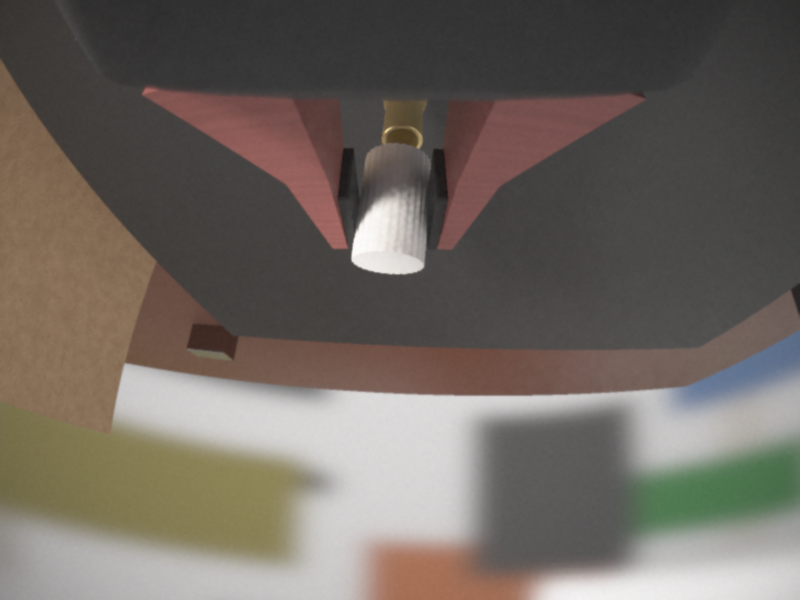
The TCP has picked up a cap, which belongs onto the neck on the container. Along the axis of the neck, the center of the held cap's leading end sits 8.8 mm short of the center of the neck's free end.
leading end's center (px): (398, 162)
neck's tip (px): (402, 141)
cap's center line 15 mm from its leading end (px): (393, 210)
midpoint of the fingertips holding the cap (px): (392, 225)
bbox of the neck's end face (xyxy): [381, 125, 422, 155]
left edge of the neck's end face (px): (381, 140)
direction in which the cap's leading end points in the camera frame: [0.08, -0.97, 0.21]
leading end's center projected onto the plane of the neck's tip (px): (399, 142)
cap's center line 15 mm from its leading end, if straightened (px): (395, 202)
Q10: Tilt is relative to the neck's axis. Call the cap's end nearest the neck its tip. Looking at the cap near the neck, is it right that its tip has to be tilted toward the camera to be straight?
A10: No
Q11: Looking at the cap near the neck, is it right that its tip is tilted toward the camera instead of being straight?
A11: Yes
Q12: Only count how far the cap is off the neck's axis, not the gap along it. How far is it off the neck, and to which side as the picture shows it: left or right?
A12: 1 mm to the left
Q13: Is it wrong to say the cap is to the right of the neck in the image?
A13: Yes
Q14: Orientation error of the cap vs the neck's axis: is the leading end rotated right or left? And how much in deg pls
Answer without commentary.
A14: right, 1.6 degrees
